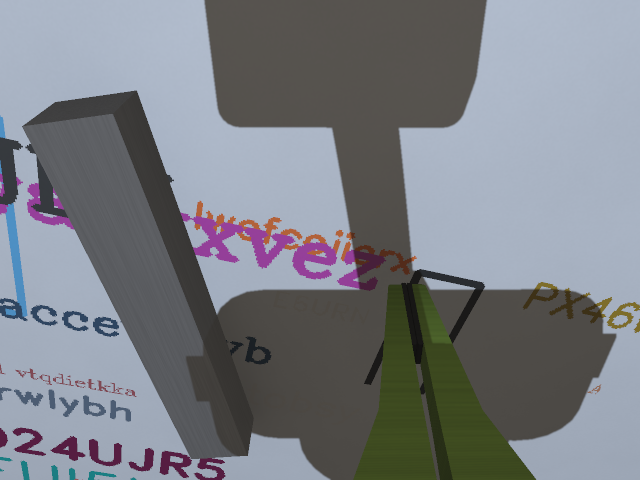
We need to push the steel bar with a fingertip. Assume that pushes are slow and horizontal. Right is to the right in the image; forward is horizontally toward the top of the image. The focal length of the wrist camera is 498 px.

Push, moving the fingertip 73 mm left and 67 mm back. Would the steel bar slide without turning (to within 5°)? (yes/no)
no

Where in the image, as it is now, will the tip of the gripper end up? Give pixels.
(188, 427)

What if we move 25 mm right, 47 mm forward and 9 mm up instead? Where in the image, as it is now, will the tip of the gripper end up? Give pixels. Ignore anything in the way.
(547, 156)

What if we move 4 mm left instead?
(390, 292)

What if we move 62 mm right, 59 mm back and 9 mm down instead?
(556, 402)

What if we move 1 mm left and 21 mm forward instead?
(410, 232)

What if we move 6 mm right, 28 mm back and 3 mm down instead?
(415, 352)

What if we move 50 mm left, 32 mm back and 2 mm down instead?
(244, 360)
